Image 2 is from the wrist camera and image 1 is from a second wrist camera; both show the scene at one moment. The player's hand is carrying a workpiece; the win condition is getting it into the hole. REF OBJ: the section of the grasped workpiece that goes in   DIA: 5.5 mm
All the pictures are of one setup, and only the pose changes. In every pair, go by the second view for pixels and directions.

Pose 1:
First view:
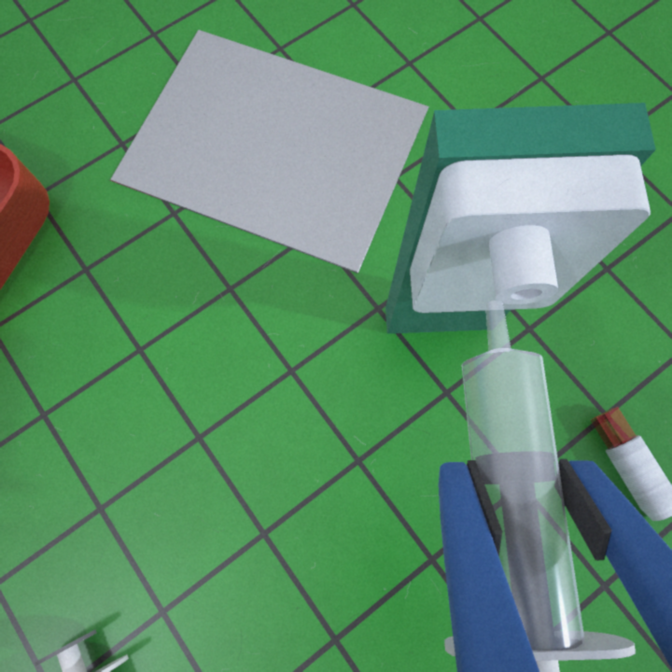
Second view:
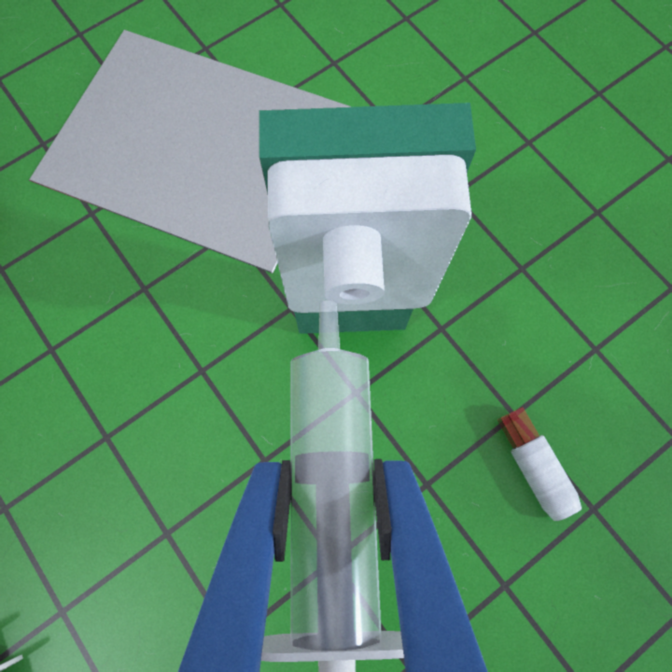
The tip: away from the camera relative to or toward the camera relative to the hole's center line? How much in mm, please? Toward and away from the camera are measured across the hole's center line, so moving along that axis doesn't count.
Away, 5 mm
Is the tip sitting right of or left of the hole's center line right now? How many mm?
Left, 7 mm
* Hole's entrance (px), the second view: (354, 294)
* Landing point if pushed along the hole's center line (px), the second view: (328, 302)

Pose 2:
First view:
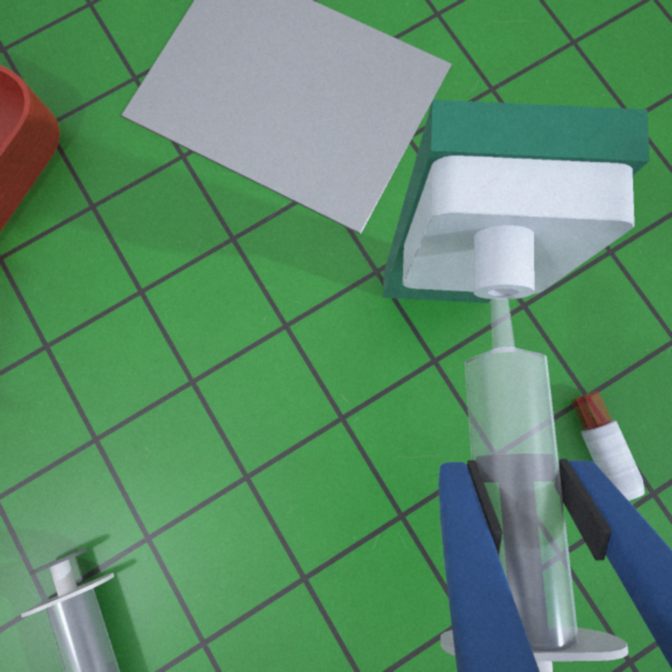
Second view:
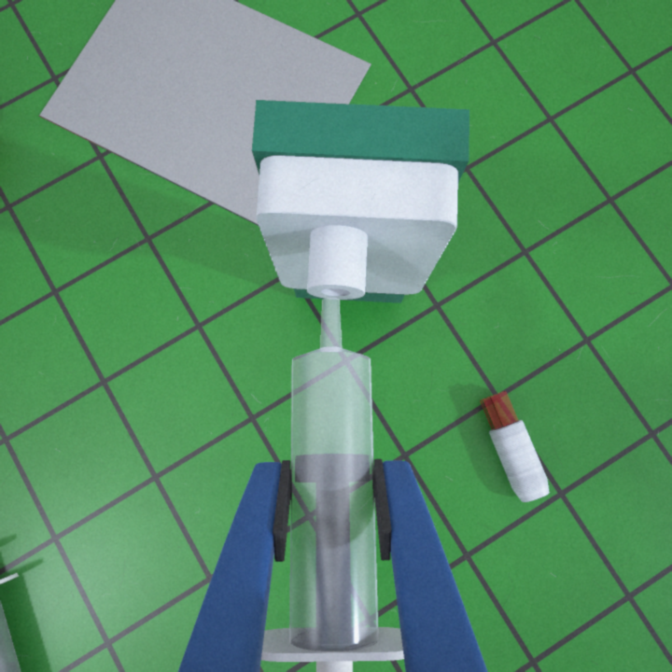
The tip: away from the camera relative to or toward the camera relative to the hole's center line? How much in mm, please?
Toward, 1 mm
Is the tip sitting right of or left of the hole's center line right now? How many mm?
Left, 1 mm
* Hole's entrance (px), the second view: (335, 292)
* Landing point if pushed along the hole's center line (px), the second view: (331, 291)

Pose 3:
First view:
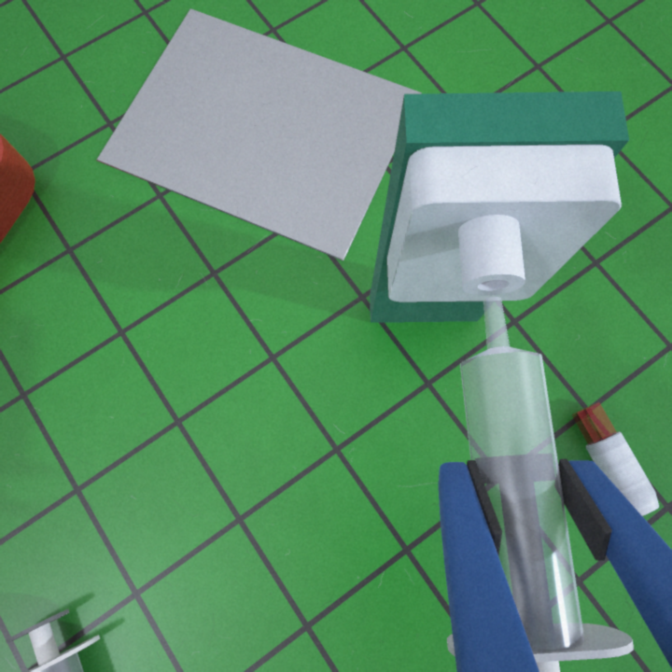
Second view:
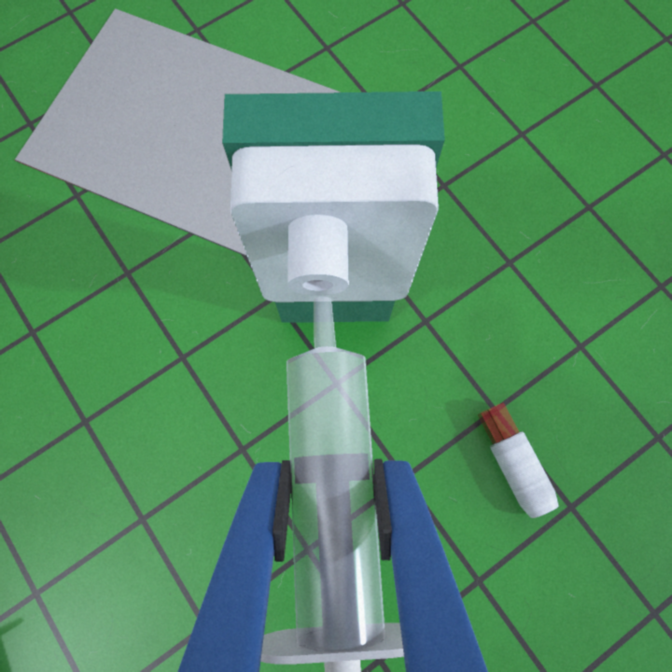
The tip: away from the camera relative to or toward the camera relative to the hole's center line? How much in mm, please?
Away, 5 mm
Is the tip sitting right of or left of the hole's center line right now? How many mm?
Right, 1 mm
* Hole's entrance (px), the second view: (318, 285)
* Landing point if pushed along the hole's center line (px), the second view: (322, 292)

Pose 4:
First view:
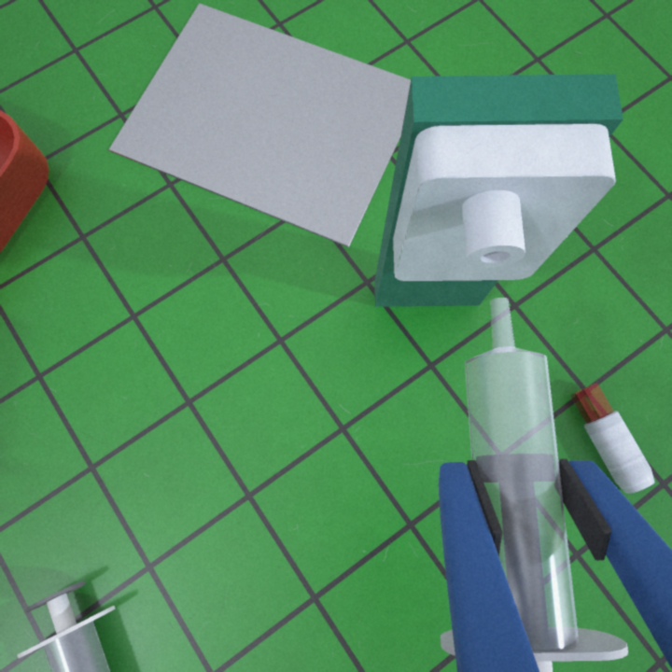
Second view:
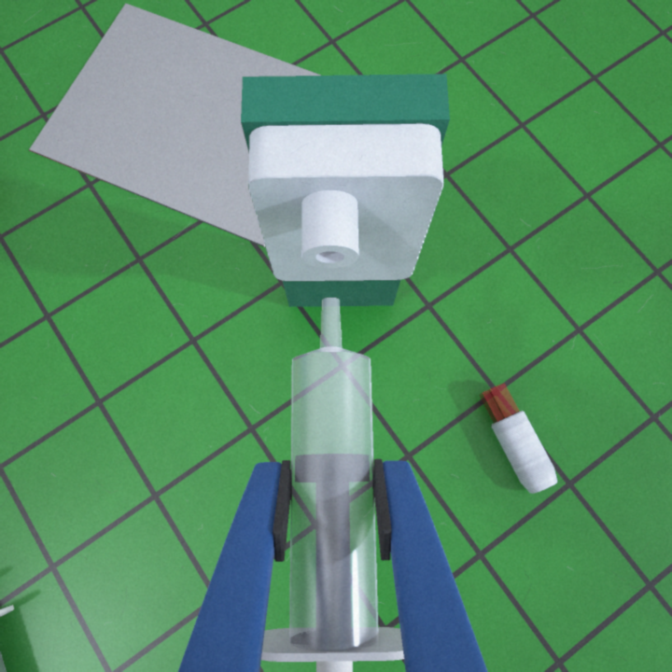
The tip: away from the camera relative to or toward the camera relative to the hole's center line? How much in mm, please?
0 mm
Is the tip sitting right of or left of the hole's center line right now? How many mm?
0 mm
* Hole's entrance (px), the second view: (330, 257)
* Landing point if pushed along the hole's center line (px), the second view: (330, 257)

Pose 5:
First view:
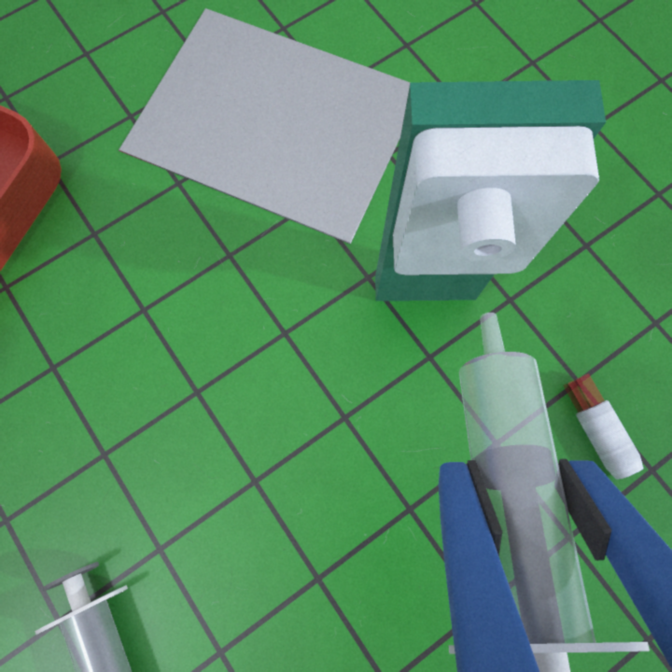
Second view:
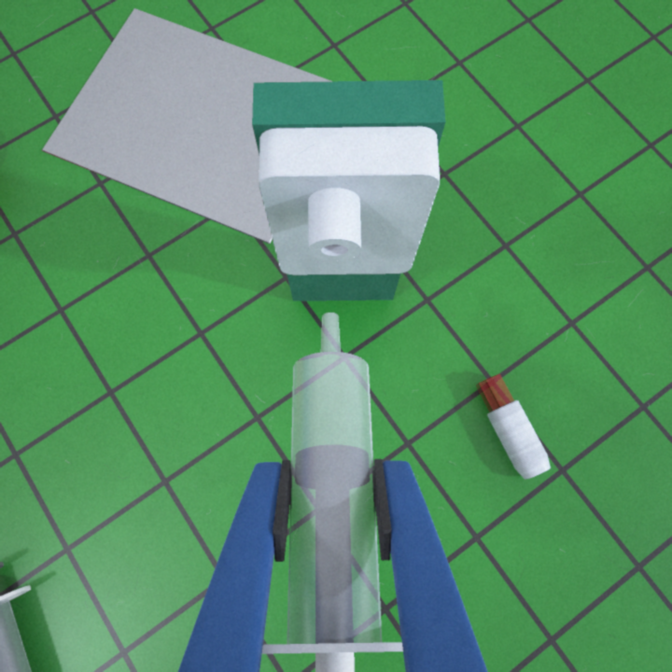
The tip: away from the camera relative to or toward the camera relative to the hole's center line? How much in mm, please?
0 mm
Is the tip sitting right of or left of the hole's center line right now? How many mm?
Left, 1 mm
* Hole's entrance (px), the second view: (334, 250)
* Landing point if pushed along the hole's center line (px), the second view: (329, 250)
